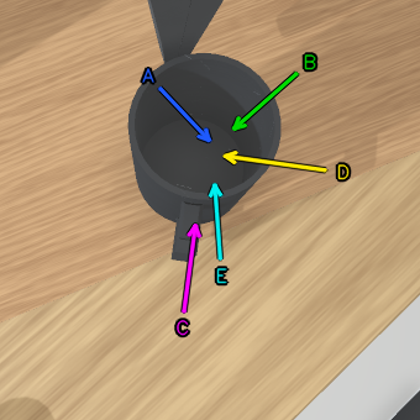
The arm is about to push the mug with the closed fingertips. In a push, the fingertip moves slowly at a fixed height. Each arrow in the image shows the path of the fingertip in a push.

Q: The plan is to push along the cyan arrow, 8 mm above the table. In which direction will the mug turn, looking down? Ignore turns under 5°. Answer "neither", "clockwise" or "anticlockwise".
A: anticlockwise
